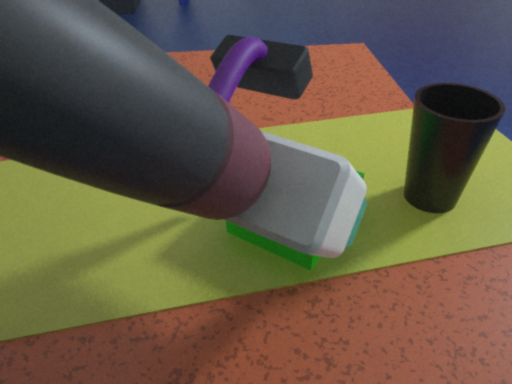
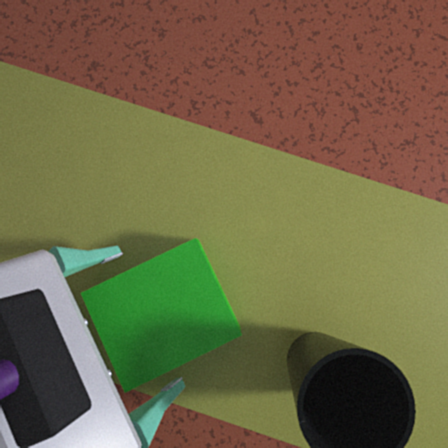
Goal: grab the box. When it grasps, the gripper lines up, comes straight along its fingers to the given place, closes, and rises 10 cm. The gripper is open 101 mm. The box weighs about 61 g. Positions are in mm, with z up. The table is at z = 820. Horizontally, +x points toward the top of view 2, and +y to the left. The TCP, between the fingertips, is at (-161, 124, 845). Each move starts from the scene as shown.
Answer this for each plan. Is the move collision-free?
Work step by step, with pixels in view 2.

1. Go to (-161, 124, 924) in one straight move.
Path of the gripper's tip: (149, 315) to (119, 338)
Height above the table: 25 mm to 104 mm
Nothing is in the way.
Answer: Yes

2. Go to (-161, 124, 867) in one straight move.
Path of the gripper's tip: (149, 315) to (142, 320)
Height above the table: 25 mm to 47 mm
Nothing is in the way.
Answer: Yes

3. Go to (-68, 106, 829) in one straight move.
Path of the gripper's tip: (149, 315) to (177, 195)
Height above the table: 25 mm to 9 mm
After 12 mm, a finger hits the box at (185, 360).
Answer: No

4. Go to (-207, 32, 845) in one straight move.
Path of the gripper's tip: (149, 315) to (271, 378)
Height above the table: 25 mm to 25 mm
After 18 mm, a finger hits the box at (121, 273).
Answer: No
